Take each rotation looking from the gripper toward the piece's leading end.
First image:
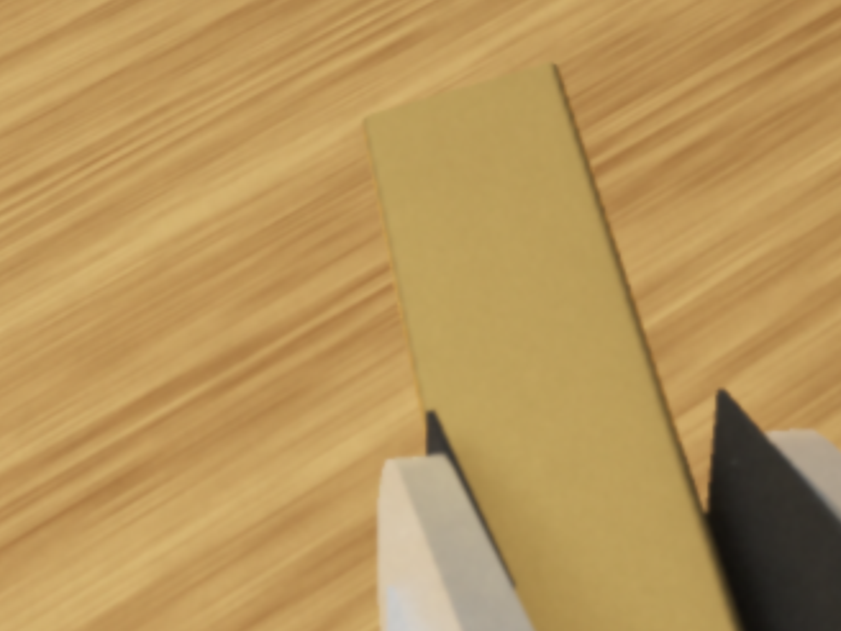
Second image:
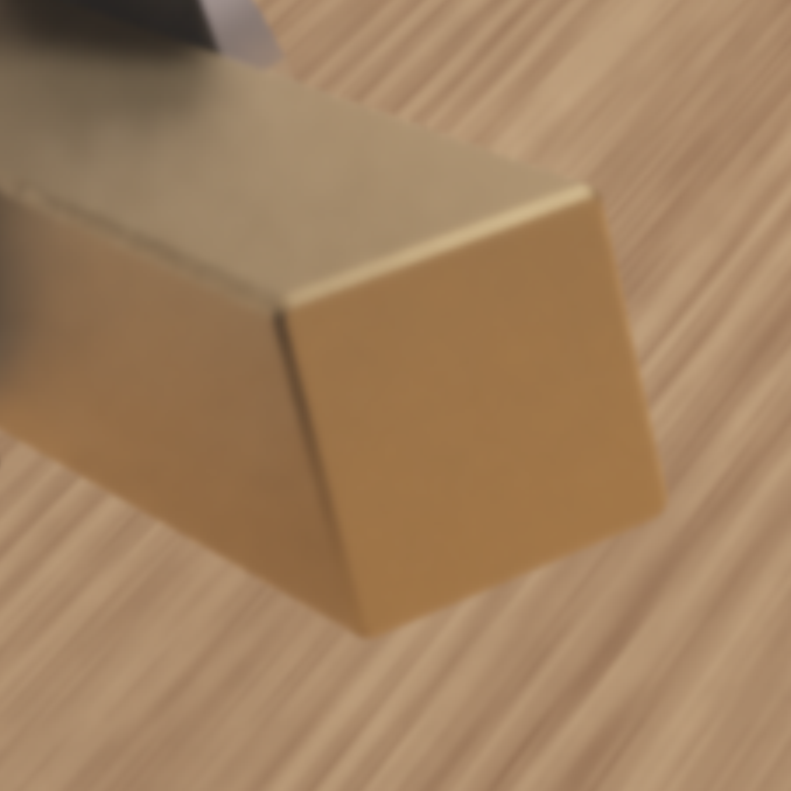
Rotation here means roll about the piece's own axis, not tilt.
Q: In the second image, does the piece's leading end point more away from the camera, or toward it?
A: toward

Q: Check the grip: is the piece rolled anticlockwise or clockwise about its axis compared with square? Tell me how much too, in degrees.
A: 14.2° anticlockwise
